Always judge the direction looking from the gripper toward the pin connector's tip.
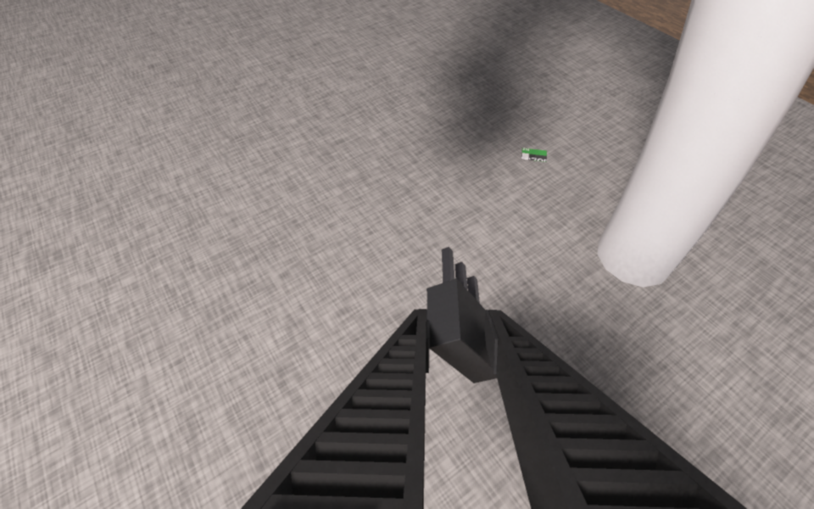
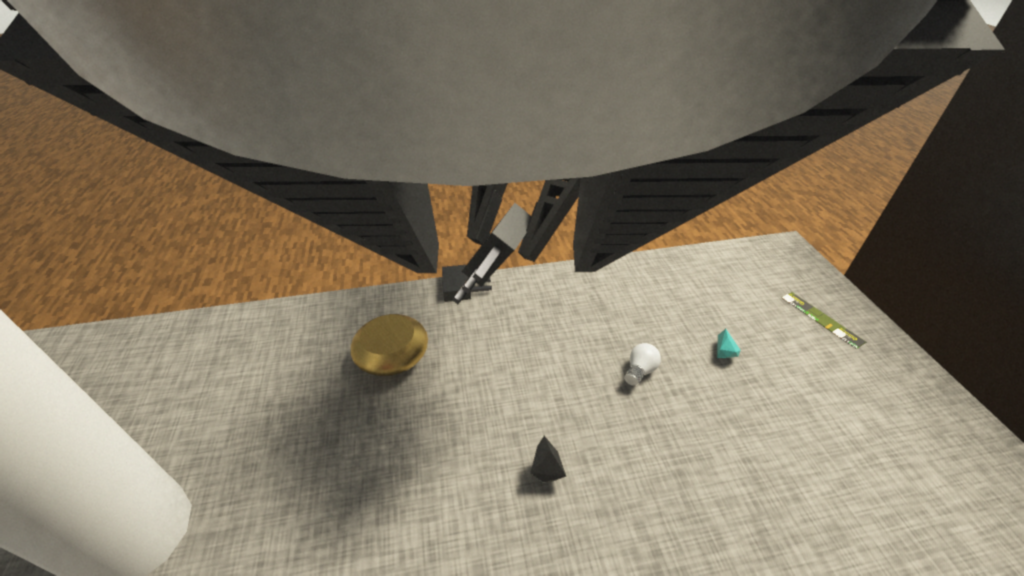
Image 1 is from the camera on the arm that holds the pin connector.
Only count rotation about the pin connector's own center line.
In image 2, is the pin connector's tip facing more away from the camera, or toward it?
toward
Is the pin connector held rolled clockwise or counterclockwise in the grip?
counterclockwise
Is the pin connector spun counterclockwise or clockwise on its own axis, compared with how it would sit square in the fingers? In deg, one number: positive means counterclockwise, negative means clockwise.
30
